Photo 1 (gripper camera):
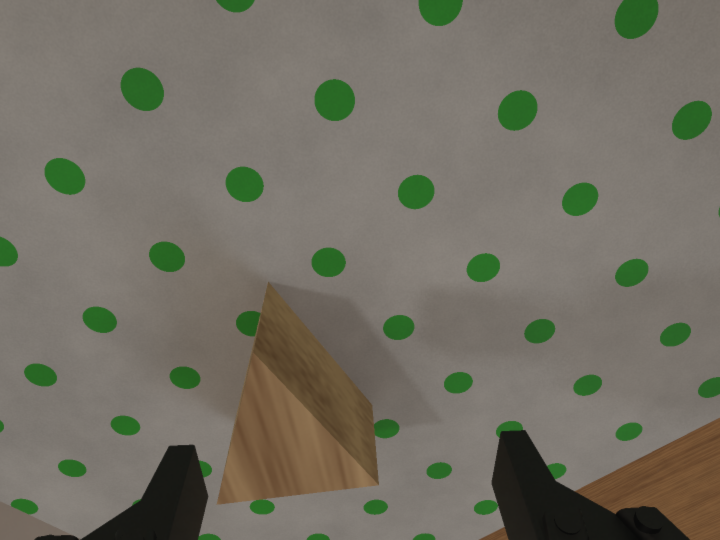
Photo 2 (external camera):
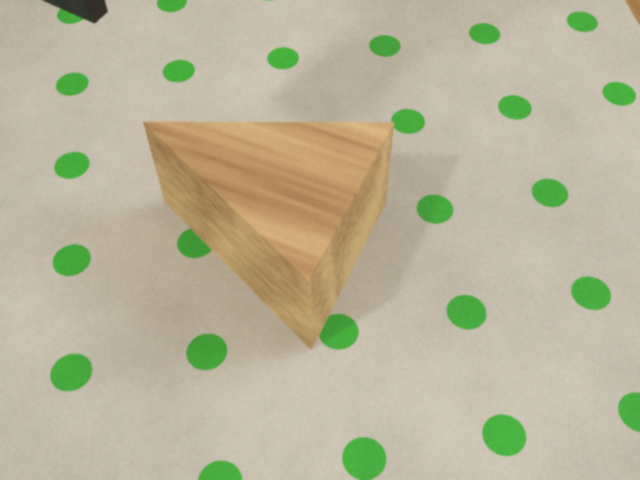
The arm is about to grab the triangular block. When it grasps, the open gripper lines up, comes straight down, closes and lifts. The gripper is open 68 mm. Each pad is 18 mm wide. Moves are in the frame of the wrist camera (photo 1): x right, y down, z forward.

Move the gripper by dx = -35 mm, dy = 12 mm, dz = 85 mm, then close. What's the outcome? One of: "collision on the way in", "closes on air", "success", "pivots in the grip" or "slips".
collision on the way in

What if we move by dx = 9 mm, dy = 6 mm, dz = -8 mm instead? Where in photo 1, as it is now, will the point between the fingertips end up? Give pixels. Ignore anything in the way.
(392, 506)

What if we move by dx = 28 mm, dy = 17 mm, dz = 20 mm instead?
(453, 499)

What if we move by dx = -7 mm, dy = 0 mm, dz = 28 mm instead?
(328, 428)

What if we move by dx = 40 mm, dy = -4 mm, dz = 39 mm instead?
(483, 403)

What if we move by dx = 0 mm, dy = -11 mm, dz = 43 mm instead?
(352, 379)

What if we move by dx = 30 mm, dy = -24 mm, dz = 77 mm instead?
(433, 325)

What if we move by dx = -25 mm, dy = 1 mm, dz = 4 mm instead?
(245, 462)
